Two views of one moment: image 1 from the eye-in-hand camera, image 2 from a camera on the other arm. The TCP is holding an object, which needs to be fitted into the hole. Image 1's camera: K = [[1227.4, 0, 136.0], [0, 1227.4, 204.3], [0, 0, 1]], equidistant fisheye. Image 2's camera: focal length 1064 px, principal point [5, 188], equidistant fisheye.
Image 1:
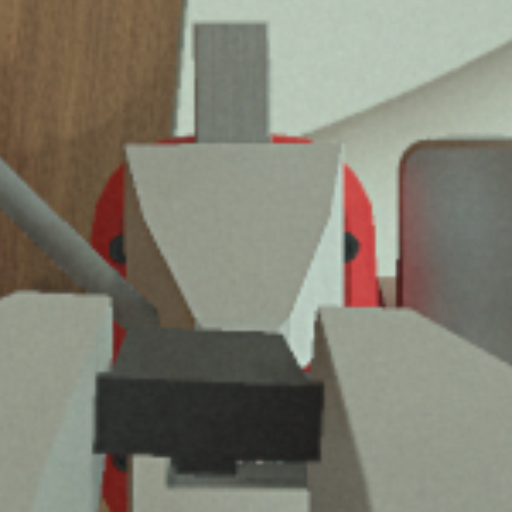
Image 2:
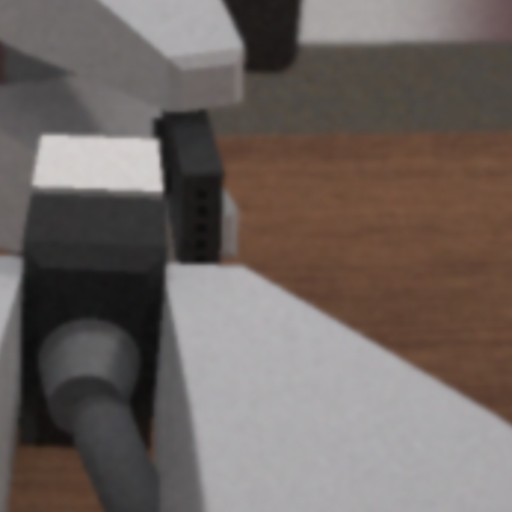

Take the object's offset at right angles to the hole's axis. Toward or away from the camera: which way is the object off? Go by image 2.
Away from the camera
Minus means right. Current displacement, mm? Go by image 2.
-10.8 mm
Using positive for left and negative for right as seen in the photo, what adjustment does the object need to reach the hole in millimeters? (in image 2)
+10.8 mm
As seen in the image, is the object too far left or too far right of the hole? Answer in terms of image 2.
Too far right
